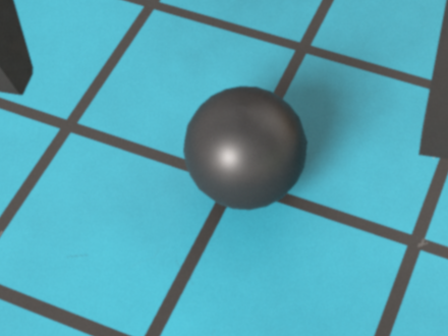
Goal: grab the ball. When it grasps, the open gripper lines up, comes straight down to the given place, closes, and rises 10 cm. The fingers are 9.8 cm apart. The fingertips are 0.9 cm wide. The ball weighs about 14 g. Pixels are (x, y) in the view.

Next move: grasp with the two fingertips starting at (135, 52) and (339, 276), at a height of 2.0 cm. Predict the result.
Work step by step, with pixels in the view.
Way in: clear.
The fingers overlap it by 1.5 cm from their tips.
Width at the pads: 3.3 cm
Once gripped, the pads press on it about 15° from head-on.
Weight: about 14 g
Center of mass: (245, 148), 0.6 cm horizontally from the middle of where it's gripped
The pads can hold that.
Answer: It's held firmly, and lifts cleanly.
